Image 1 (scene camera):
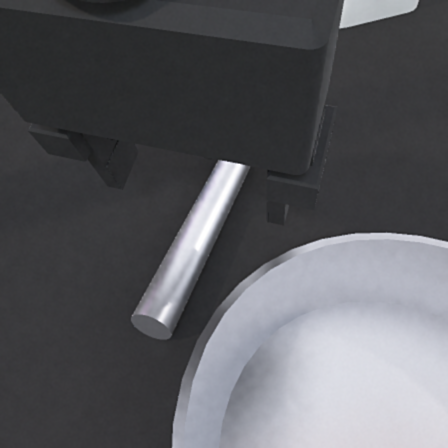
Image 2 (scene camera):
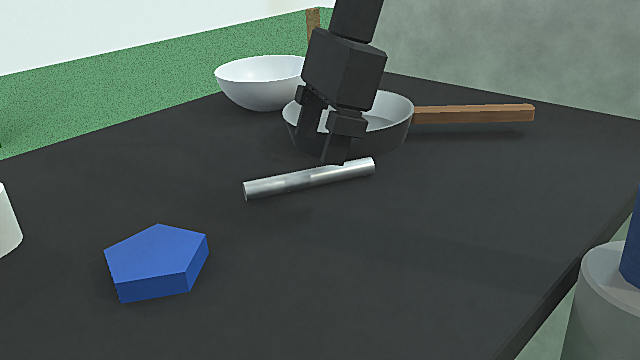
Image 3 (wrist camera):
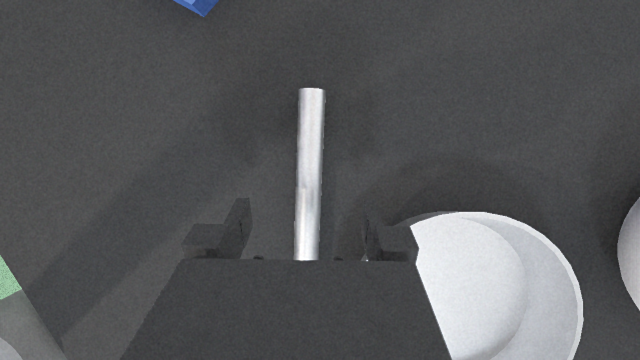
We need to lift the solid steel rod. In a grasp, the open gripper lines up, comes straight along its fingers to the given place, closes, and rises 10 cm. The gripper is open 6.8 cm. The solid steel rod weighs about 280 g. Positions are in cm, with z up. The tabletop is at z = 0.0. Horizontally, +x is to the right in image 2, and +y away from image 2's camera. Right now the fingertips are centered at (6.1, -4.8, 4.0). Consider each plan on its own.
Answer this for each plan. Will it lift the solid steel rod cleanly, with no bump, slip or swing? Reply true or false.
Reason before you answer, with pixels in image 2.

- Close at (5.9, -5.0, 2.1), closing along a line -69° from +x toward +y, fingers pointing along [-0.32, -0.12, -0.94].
Open fingertips: (304, 154) and (328, 181)
Their height above the table: 2.1 cm
Way in: clear.
The fingers overlap it by 0.2 cm from their tips.
They meet a corner or a slope.
That's too steep for friction to hold.
Answer: false

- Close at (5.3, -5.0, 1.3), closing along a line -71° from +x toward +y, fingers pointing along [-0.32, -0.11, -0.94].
Open fingertips: (301, 161) and (321, 188)
Their height above the table: 1.3 cm
Way in: clear.
The fingers overlap it by 1.0 cm from their tips.
Width at the pads: 1.7 cm
Once gripped, the pads press on it about 5° from head-on.
Weight: about 280 g
Center of mass: (310, 178)
The pads can hold that.
Answer: true

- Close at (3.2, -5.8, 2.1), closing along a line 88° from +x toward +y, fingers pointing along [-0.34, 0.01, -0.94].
Open fingertips: (285, 188) and (291, 157)
Their height above the table: 2.1 cm
Way in: clear.
The fingers overlap it by 0.2 cm from their tips.
They meet a corner or a slope.
That's too steep for friction to hold.
Answer: false
